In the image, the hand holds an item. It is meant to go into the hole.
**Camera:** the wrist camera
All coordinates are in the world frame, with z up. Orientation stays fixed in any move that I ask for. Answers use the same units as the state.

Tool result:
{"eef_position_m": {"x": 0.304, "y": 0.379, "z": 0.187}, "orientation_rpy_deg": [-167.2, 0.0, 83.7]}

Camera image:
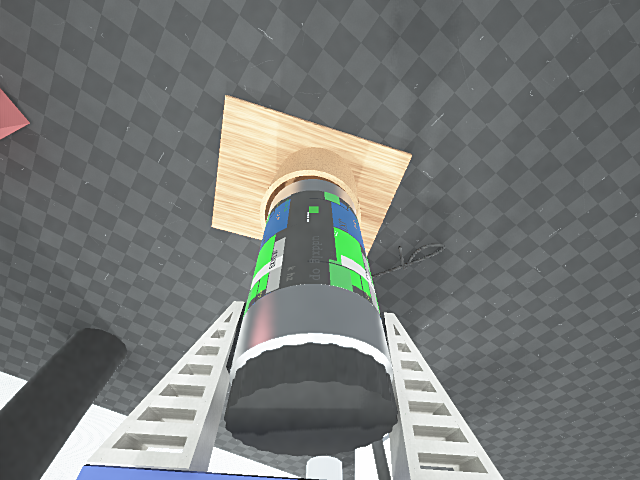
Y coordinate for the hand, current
0.379 m
